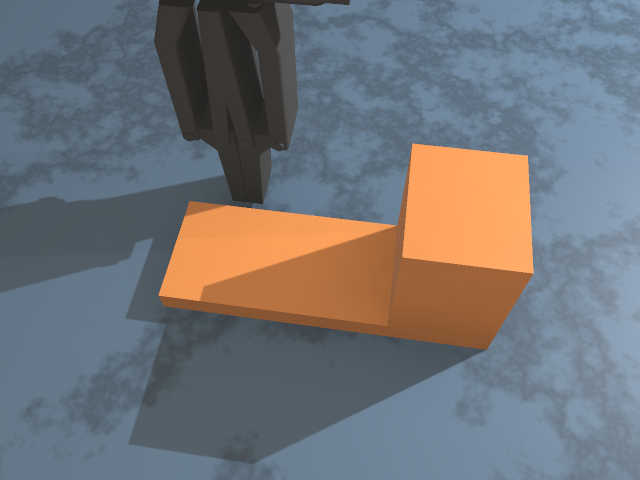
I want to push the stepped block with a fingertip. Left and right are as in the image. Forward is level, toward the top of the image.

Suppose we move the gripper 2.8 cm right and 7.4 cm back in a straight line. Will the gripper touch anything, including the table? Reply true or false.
true
